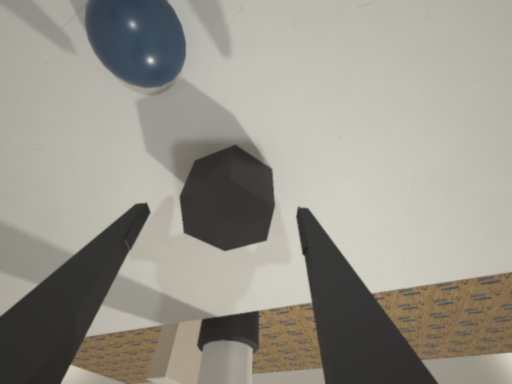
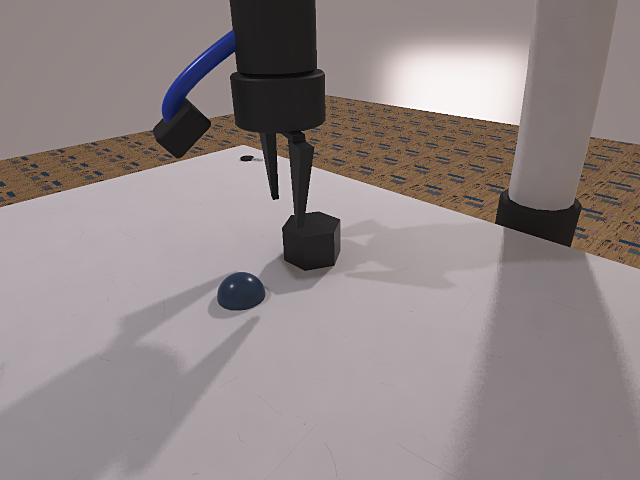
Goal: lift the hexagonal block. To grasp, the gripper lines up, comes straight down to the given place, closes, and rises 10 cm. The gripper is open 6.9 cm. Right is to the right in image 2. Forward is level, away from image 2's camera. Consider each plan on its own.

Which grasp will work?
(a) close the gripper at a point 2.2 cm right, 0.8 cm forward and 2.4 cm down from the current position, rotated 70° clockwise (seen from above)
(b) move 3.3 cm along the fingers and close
(a)
